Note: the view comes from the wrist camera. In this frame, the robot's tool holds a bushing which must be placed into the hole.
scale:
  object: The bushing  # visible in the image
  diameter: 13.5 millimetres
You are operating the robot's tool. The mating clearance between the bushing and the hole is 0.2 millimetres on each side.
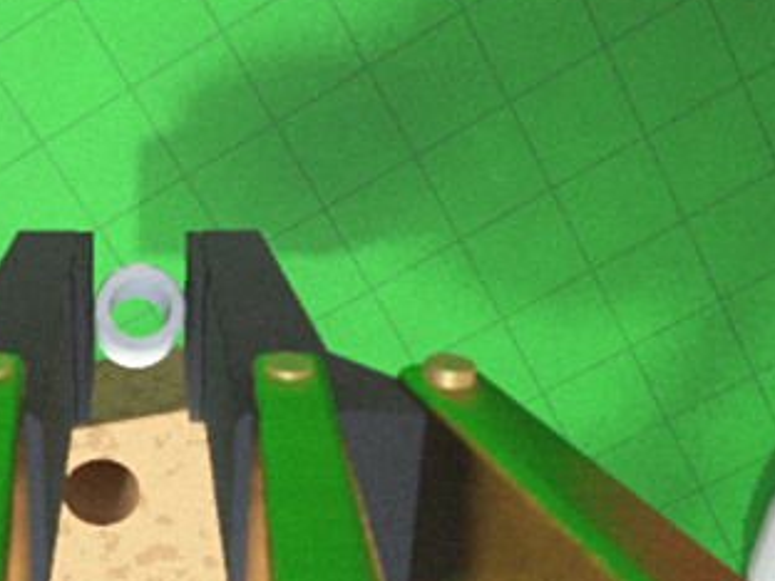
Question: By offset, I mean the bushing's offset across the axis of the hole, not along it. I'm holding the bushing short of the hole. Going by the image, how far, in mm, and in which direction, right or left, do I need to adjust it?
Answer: 5 mm, left

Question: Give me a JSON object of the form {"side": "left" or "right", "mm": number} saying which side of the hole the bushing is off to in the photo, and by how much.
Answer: {"side": "right", "mm": 5}

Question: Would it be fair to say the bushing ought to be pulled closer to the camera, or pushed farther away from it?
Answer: pushed

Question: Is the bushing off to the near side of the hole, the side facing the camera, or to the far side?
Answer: near

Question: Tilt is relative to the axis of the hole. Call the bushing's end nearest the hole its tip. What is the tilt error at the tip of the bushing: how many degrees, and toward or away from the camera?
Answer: 31.8° away from the camera

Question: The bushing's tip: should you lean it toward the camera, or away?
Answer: toward

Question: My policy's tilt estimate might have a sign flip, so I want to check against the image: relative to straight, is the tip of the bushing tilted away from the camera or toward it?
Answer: The tip is tilted away from the camera.
